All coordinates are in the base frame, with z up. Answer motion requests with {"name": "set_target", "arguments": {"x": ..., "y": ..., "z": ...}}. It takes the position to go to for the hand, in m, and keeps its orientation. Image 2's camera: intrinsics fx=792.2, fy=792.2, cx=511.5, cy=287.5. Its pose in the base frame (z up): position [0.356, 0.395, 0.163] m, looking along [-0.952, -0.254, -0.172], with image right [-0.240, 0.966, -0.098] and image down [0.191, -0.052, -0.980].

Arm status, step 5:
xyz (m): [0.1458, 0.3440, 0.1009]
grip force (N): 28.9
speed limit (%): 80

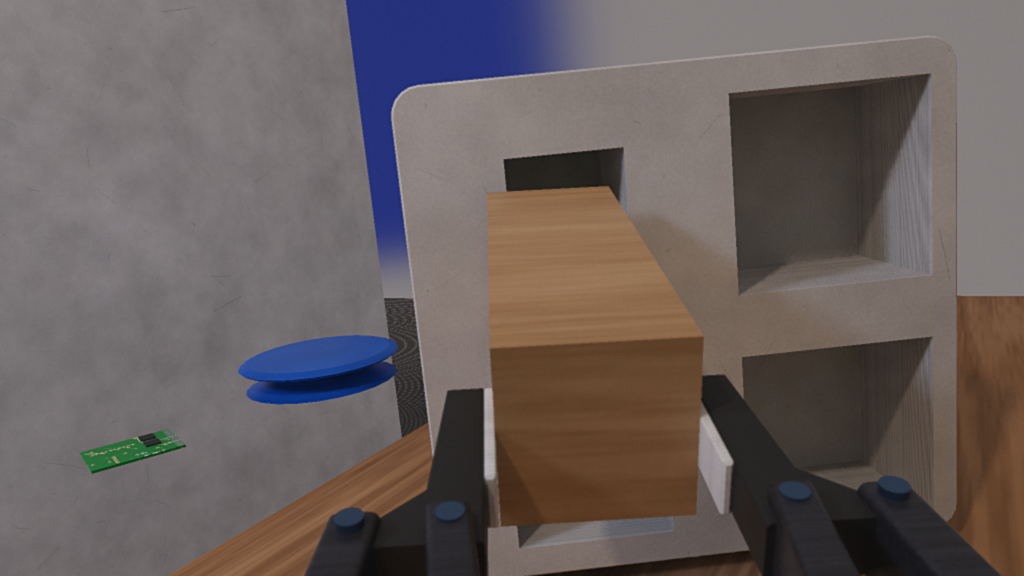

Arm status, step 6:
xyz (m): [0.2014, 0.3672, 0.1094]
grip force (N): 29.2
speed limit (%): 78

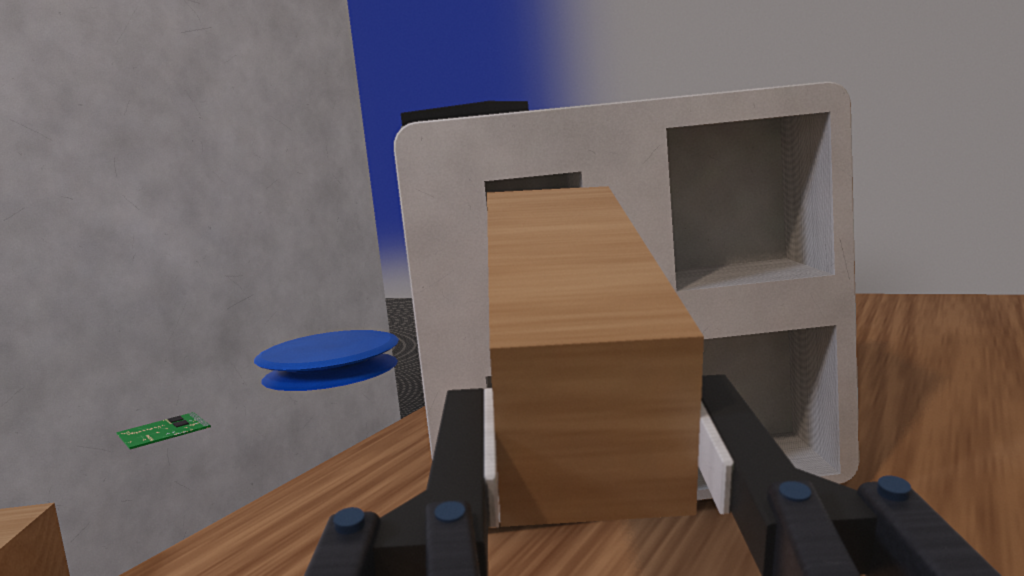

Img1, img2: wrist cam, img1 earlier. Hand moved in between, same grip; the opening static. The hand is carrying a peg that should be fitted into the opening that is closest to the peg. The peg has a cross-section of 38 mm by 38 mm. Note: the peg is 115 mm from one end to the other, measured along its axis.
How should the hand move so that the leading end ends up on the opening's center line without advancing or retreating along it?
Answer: {"name": "set_target", "arguments": {"x": 0.2011, "y": 0.3684, "z": 0.1107}}
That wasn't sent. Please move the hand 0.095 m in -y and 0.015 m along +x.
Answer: {"name": "set_target", "arguments": {"x": 0.2164, "y": 0.2722, "z": 0.1094}}
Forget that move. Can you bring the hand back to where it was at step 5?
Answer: {"name": "set_target", "arguments": {"x": 0.1458, "y": 0.3440, "z": 0.1009}}
